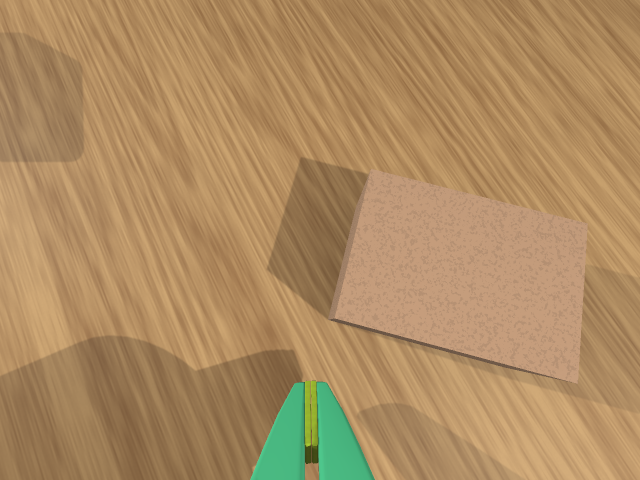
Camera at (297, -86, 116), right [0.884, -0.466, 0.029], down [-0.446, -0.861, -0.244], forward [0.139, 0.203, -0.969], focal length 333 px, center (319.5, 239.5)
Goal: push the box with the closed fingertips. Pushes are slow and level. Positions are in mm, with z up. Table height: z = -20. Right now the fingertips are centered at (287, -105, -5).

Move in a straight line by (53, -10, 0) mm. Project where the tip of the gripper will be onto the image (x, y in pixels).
(458, 340)

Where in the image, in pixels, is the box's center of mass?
(443, 276)

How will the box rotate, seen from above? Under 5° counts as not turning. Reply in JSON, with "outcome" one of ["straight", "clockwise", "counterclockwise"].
{"outcome": "counterclockwise"}
